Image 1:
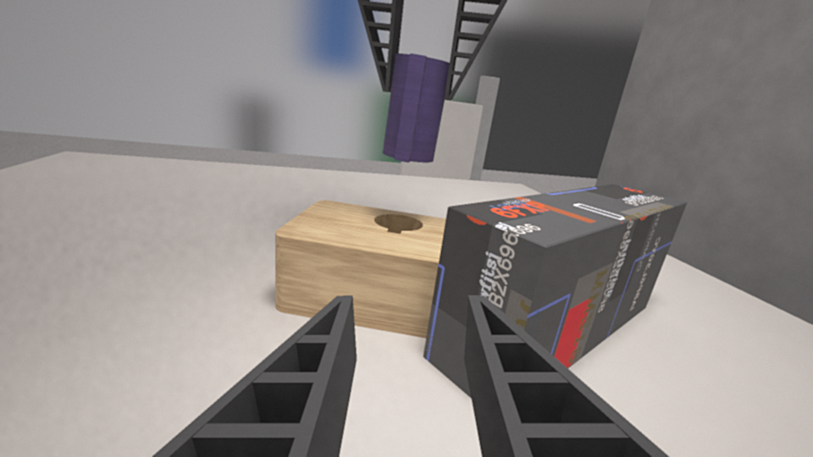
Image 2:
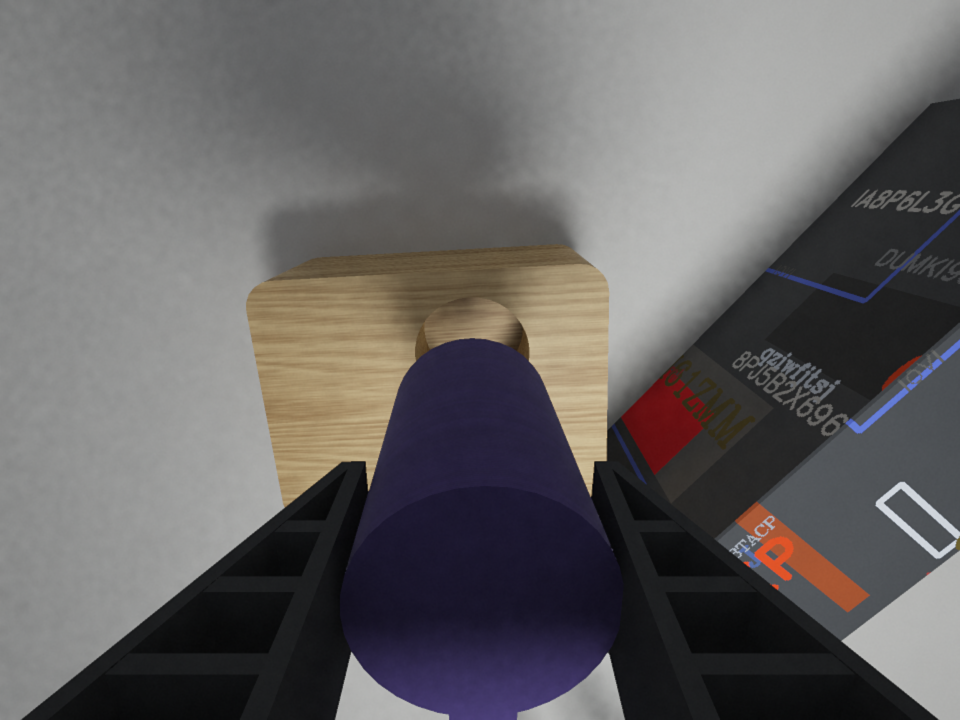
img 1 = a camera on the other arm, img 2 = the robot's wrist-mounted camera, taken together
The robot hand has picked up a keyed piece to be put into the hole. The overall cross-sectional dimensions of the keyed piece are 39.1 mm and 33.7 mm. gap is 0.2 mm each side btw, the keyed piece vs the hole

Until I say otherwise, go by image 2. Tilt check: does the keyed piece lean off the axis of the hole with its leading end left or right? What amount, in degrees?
left, 2°
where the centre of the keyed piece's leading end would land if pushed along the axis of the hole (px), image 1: (400,221)
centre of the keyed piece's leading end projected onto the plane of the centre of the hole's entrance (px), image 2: (474,350)
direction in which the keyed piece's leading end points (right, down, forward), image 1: [-0.16, 0.93, 0.34]
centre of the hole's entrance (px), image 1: (398,222)
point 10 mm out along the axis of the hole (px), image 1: (400,208)

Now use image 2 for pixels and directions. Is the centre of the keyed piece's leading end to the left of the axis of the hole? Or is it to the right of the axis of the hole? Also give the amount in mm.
right, 1 mm
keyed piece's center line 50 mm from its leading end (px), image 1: (421,74)
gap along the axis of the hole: 45 mm
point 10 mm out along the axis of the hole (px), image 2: (471,364)
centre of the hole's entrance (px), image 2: (472,353)

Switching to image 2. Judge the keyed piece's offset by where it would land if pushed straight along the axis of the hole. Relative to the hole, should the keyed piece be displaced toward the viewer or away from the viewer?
Away from the viewer
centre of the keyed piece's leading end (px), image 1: (408,156)

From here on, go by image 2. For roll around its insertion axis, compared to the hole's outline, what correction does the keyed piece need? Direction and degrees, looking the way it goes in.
Counterclockwise 3°

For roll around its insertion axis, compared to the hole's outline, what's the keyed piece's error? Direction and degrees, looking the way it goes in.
Clockwise 3°
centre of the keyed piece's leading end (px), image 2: (472,412)

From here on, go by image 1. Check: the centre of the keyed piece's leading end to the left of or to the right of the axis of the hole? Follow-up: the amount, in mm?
right, 1 mm

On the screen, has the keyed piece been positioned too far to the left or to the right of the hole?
It has been positioned too far to the right.
